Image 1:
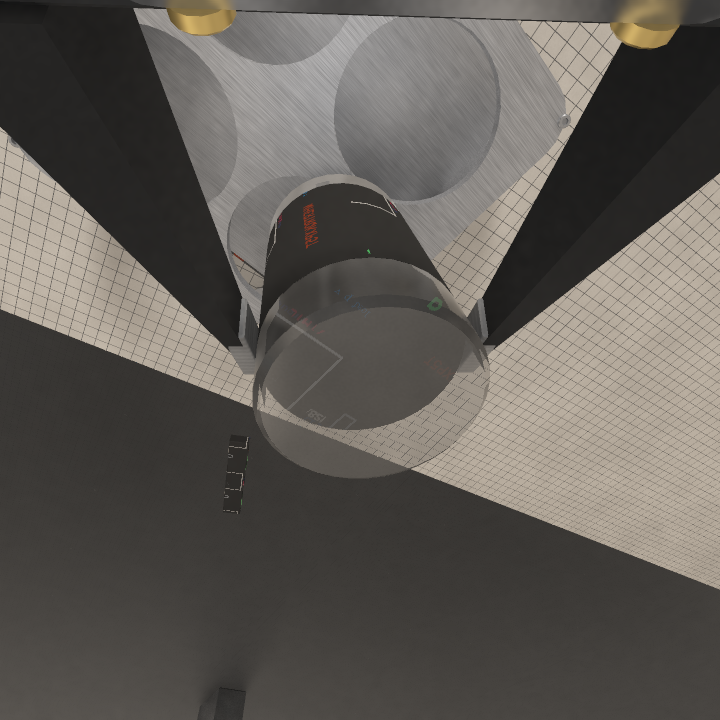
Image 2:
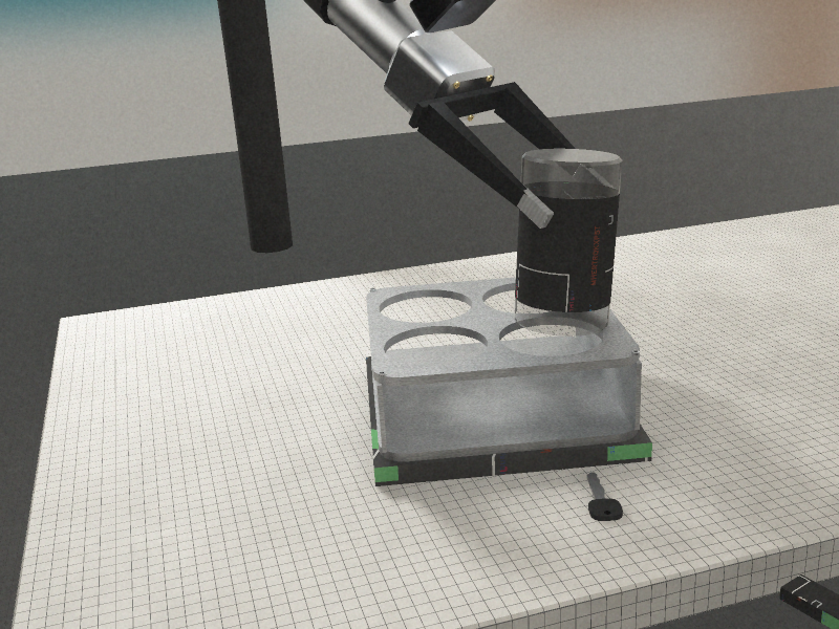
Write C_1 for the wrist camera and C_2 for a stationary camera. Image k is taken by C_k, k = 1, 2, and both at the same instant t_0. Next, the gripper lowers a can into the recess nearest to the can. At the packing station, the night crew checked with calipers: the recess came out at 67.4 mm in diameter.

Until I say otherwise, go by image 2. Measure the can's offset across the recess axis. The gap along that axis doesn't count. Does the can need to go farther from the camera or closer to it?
Closer to the camera, by 17.3 mm.

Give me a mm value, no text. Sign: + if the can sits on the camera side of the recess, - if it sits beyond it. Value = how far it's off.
-17.3

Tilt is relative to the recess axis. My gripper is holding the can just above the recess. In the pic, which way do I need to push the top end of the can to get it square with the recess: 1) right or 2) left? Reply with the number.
2

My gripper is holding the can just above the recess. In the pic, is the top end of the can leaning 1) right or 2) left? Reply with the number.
1

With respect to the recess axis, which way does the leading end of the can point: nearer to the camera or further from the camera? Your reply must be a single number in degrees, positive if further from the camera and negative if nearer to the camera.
-3.5

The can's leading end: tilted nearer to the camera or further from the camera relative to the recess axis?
nearer

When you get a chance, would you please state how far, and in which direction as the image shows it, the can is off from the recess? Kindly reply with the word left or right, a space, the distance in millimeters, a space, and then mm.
right 6.8 mm
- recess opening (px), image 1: (299, 251)
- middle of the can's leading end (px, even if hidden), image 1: (337, 244)
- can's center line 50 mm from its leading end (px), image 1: (349, 295)
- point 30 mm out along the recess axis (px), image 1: (294, 278)
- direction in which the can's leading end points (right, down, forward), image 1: [-0.13, -0.59, 0.79]
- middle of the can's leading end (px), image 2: (560, 321)
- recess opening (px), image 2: (550, 335)
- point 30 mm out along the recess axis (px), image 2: (550, 292)
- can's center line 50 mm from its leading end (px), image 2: (565, 248)
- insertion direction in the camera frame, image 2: [0.05, 0.93, 0.36]
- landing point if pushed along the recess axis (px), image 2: (560, 325)
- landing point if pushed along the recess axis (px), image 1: (337, 242)
